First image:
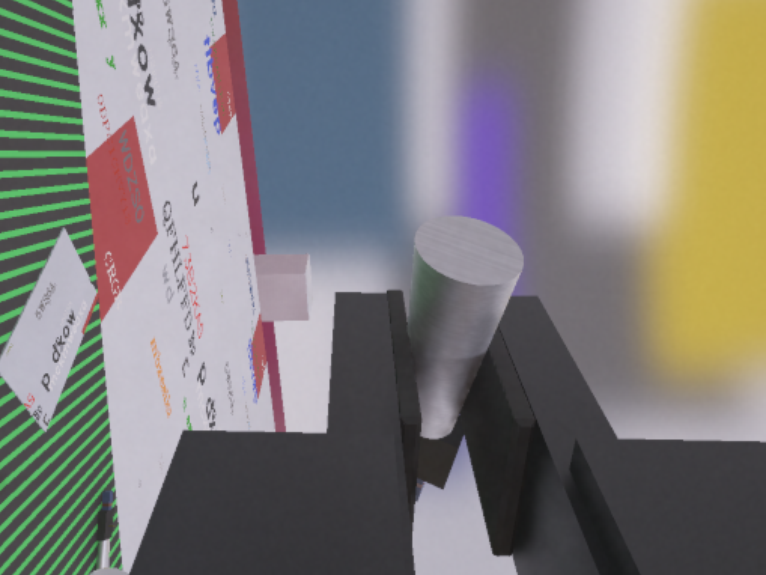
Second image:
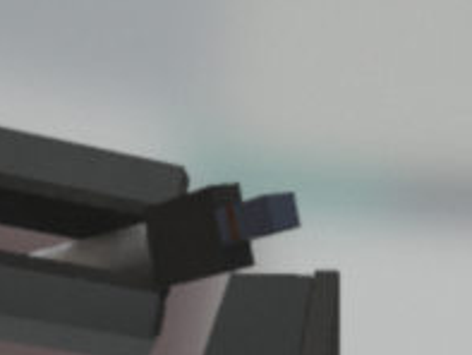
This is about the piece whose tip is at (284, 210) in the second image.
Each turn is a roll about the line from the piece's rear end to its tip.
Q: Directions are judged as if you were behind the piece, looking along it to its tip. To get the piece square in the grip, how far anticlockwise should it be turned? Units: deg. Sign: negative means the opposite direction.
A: +24
